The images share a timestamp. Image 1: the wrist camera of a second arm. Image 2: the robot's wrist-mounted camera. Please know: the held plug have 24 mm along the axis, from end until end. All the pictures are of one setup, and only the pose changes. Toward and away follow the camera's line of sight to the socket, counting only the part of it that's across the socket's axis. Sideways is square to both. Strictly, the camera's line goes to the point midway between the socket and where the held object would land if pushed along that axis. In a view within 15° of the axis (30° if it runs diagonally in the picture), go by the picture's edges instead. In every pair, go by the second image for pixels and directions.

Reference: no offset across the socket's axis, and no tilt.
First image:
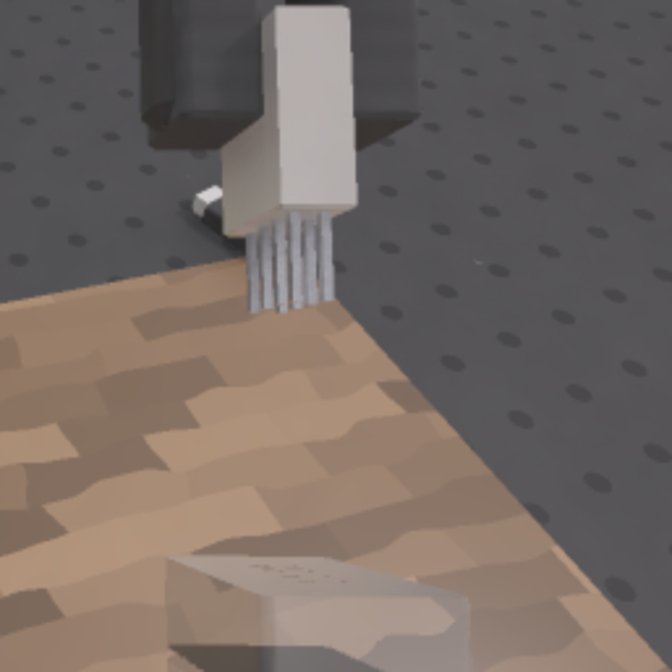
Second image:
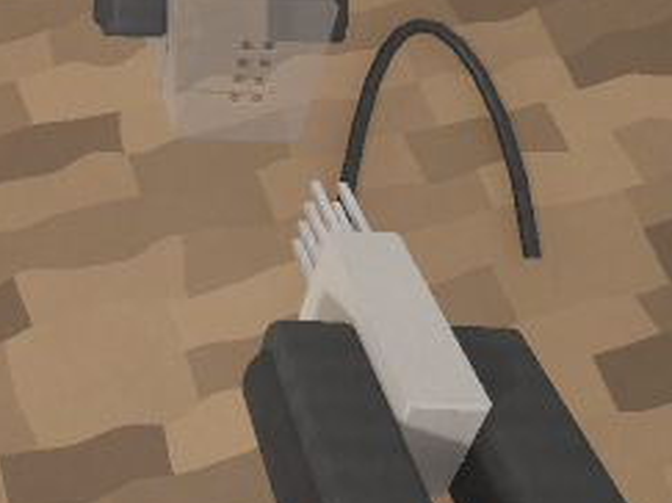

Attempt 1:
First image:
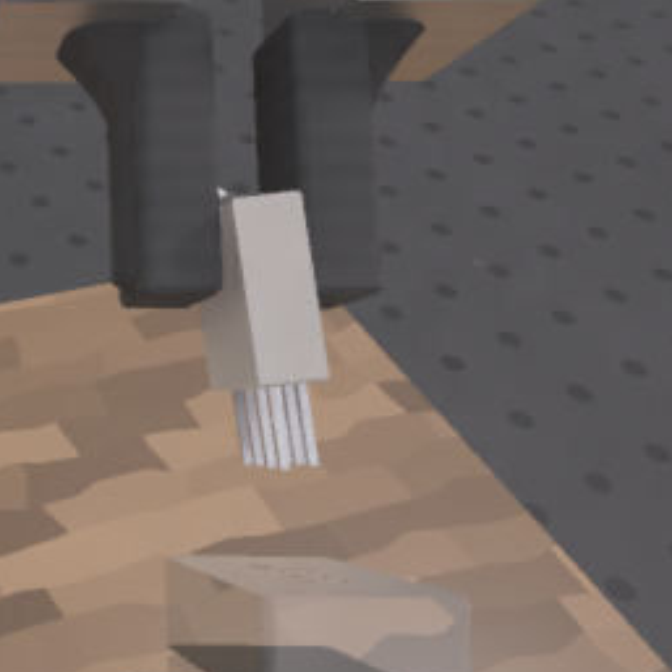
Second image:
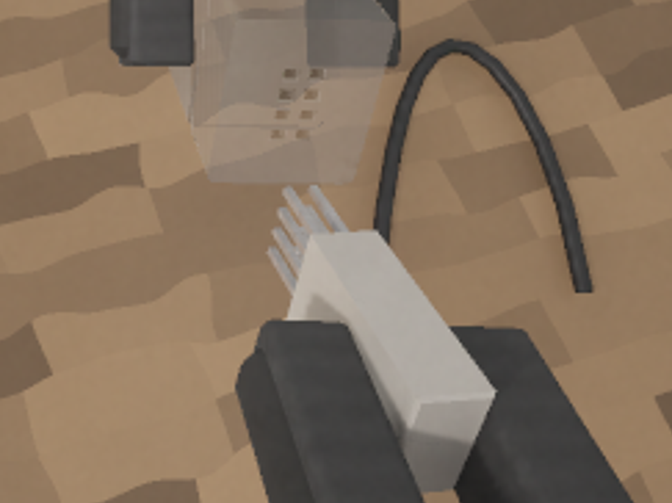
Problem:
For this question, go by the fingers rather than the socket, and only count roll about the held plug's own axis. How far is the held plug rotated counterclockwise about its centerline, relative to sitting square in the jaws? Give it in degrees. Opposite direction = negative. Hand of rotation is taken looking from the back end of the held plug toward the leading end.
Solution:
0
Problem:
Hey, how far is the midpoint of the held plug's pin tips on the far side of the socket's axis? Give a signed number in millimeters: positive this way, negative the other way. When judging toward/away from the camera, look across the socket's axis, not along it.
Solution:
5.1
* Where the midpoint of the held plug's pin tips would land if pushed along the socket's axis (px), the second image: (264, 159)
